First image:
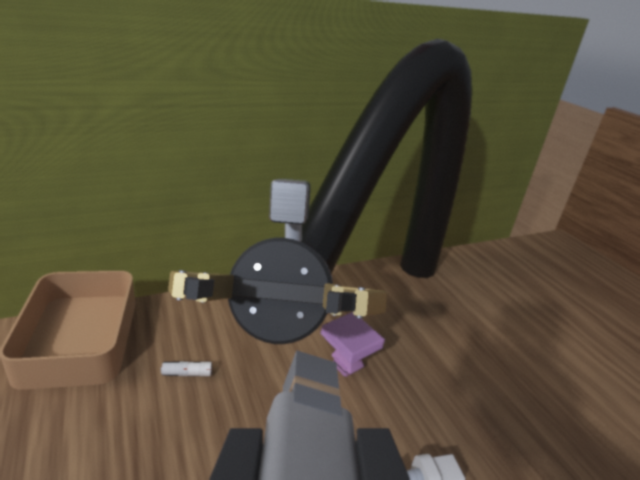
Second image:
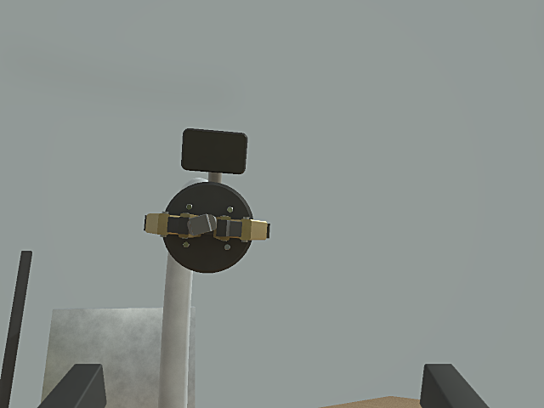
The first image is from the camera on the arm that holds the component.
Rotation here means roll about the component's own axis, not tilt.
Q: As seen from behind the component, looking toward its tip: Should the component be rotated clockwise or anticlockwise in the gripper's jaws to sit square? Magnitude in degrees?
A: 19° anticlockwise

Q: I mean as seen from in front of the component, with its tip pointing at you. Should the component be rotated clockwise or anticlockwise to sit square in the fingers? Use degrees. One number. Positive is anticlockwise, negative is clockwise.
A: -19

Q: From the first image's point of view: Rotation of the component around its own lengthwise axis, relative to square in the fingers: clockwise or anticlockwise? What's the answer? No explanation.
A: Clockwise
